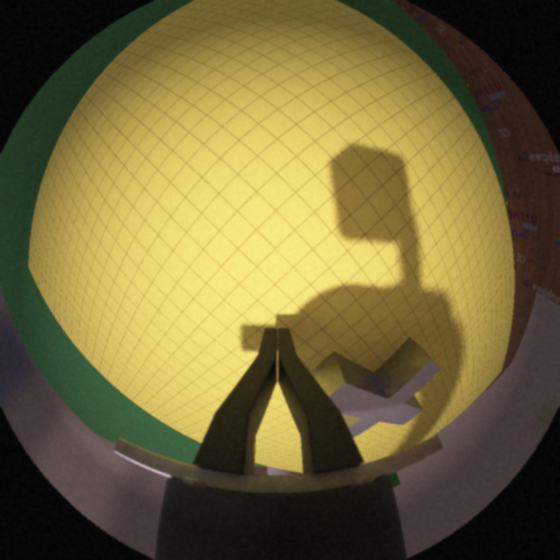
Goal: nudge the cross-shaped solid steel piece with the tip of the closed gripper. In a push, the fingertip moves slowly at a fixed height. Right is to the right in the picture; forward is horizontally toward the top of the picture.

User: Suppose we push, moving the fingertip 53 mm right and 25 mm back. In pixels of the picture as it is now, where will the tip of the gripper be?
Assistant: (367, 370)

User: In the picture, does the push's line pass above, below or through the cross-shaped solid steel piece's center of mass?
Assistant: Above it

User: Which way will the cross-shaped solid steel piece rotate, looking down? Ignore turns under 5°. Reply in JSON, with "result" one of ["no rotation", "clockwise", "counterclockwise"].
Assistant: {"result": "clockwise"}
